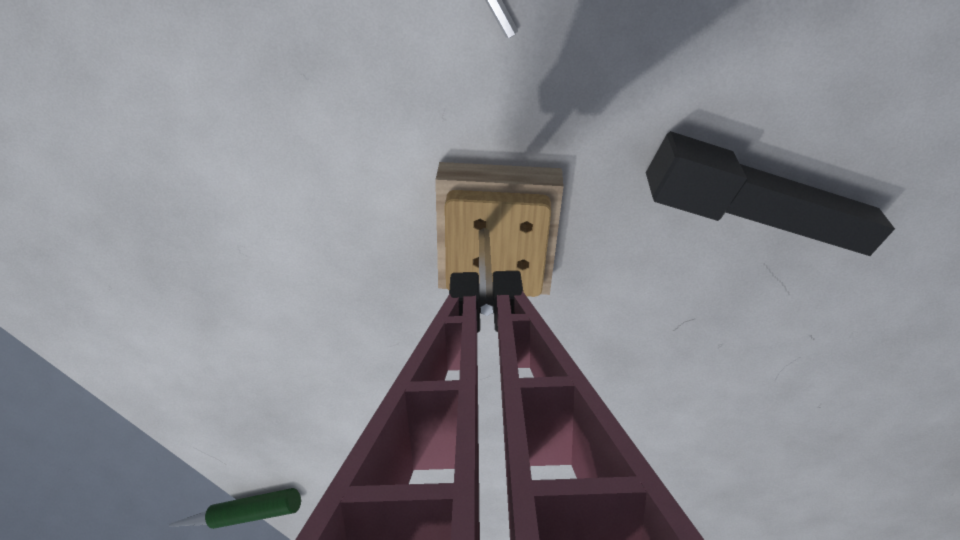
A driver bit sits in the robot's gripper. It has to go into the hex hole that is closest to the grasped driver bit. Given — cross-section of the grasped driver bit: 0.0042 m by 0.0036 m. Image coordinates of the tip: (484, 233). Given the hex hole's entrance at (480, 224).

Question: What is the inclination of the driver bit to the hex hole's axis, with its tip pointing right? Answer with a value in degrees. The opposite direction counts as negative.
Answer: -3

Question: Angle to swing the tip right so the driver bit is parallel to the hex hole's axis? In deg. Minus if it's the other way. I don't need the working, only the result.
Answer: 3

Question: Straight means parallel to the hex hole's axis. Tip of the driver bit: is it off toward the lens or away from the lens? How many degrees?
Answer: Away from the lens, 14°

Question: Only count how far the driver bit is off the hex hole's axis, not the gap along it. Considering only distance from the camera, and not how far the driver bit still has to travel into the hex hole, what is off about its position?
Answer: It is too far from the camera

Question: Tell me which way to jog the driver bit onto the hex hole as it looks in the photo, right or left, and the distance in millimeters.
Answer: Left, 2 millimeters

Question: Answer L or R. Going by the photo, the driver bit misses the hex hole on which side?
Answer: R
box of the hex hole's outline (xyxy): [473, 219, 486, 230]
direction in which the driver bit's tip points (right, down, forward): [-0.01, -0.44, 0.90]
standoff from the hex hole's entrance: 1 mm
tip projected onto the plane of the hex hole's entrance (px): (484, 230)
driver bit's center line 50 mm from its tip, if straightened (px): (474, 339)
